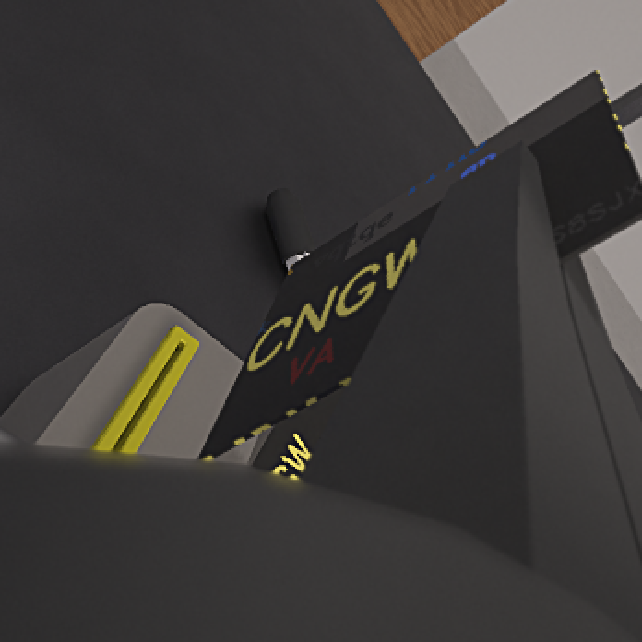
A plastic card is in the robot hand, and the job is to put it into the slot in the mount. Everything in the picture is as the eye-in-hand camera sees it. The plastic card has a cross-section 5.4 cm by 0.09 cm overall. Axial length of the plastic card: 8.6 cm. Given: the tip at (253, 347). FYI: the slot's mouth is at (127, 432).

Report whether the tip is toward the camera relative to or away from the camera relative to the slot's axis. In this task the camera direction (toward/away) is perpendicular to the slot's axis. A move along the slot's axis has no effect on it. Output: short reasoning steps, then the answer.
Tip at (253, 347), slot at (127, 432)
Gap along the axis ≈ 38.0 mm
Pushed straight in, it lands at (128, 423)
Its miss has a component of 5.9 px away from the camera
Scale that way ≈ 4.5 px/mm
Offset = 5.9 / 4.5 = 1.3 mm
So: away
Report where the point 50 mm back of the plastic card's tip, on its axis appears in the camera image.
(449, 228)
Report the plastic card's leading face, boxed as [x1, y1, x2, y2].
[197, 268, 292, 460]
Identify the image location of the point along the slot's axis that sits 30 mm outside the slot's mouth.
(225, 373)
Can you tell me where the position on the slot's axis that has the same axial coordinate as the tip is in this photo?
(253, 356)
